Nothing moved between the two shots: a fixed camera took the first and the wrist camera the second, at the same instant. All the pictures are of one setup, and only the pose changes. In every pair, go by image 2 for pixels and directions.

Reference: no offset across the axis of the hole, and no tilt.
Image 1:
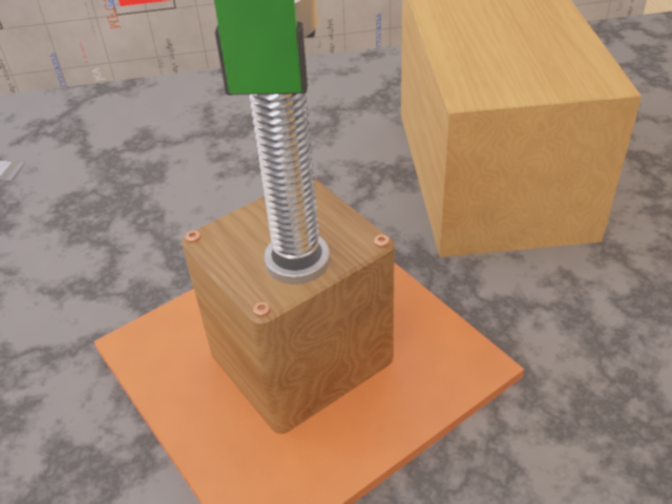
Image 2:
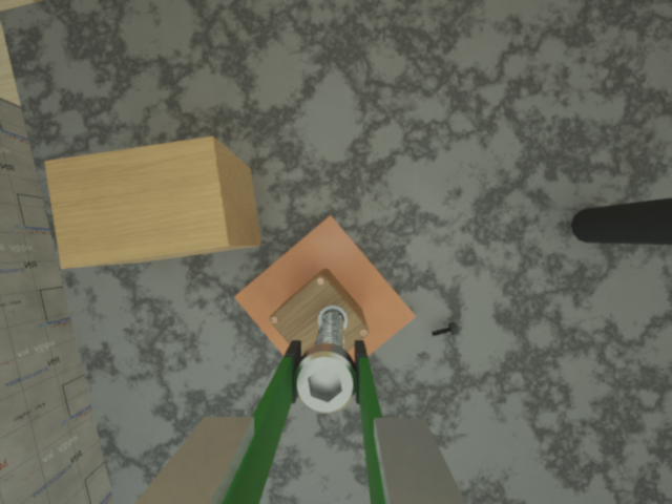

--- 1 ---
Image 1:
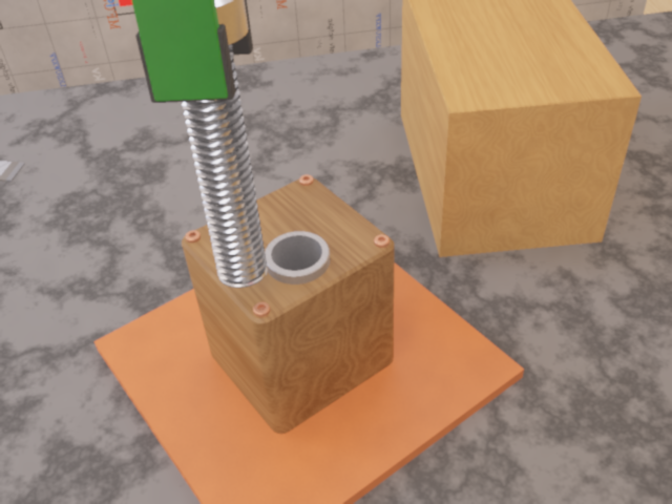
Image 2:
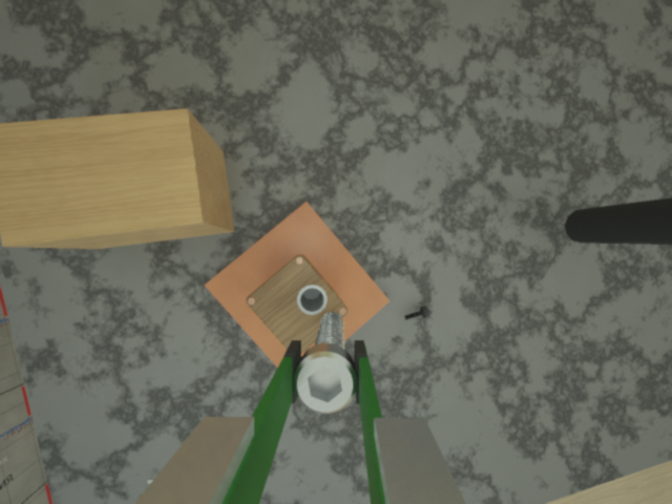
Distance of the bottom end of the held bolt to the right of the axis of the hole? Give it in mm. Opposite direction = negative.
18
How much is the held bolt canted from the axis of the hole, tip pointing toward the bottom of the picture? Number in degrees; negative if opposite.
-1.6
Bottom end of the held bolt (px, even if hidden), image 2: [332, 322]
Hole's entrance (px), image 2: [312, 299]

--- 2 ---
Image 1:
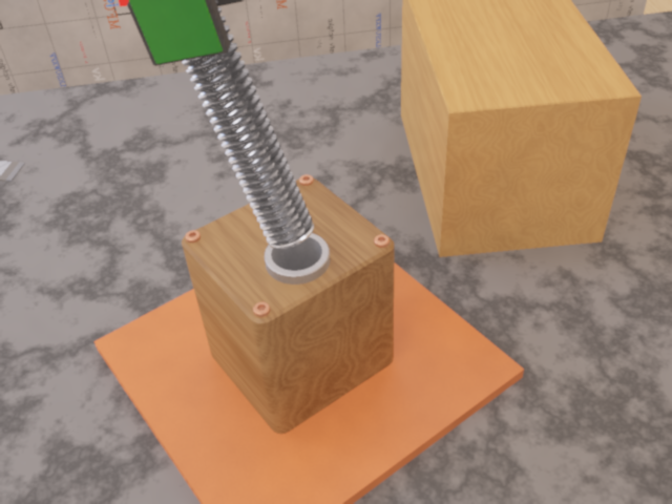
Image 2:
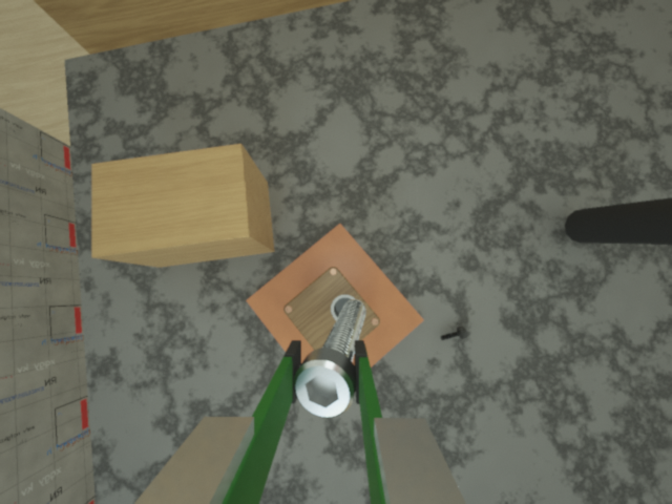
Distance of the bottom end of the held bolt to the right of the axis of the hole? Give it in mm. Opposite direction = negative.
8
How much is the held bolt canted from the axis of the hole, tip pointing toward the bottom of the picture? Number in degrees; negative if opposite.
-17.8
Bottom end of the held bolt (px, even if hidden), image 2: [355, 309]
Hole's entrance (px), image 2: [345, 309]

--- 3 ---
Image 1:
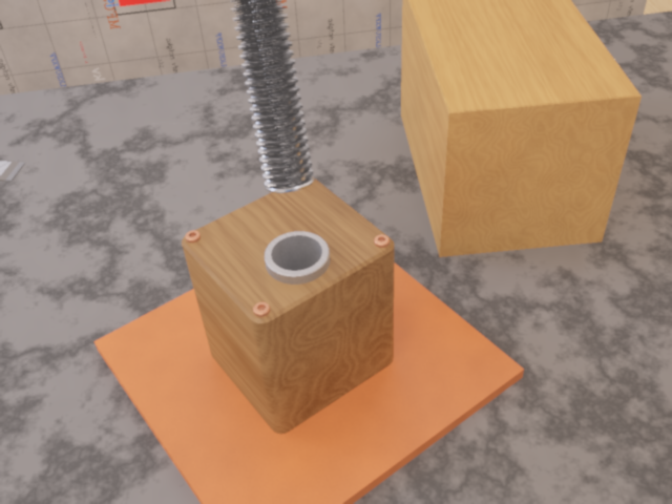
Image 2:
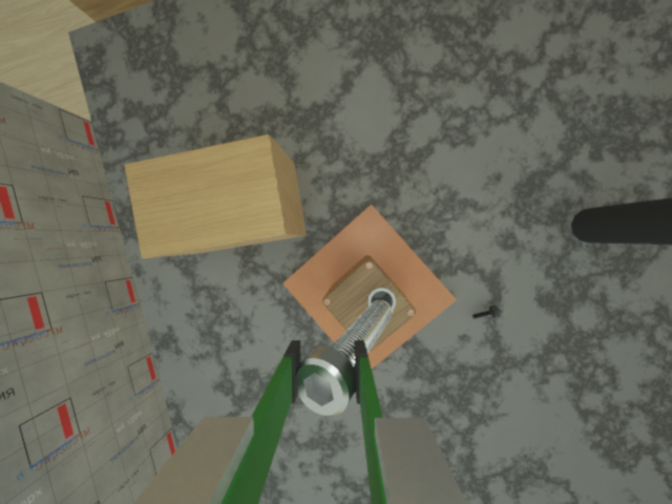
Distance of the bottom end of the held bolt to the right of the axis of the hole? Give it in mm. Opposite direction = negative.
-3
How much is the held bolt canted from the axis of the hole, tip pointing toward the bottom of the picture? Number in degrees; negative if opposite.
-7.2
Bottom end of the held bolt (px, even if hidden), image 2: [381, 310]
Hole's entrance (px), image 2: [381, 301]

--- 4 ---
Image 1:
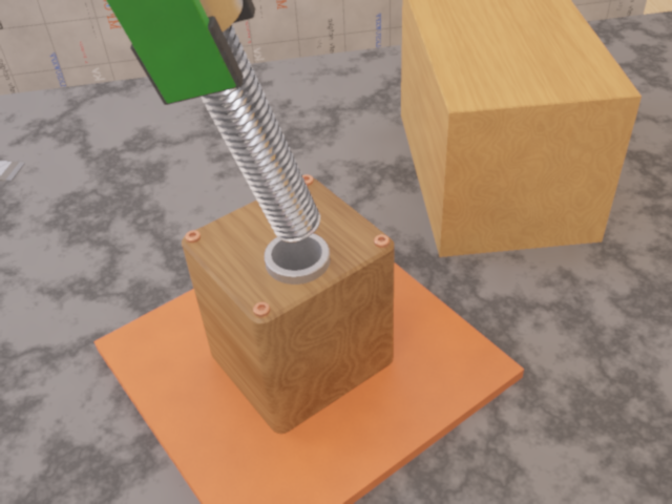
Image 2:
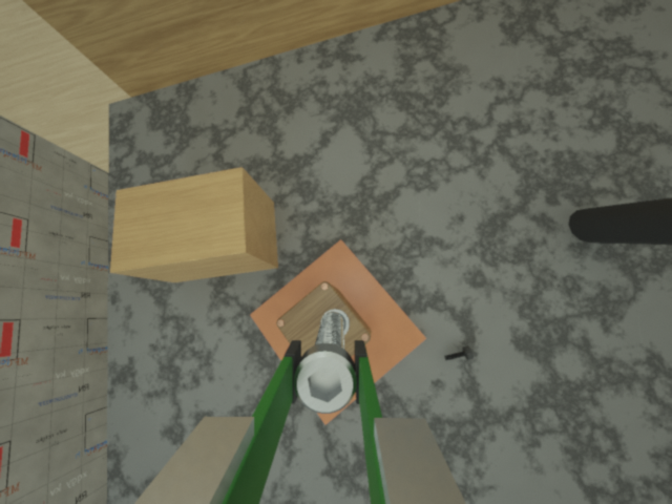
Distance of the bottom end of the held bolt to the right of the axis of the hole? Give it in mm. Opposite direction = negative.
0
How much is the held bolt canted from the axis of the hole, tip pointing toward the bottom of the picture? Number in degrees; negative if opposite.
-13.8
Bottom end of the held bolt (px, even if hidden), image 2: [332, 322]
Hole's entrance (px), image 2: [334, 323]
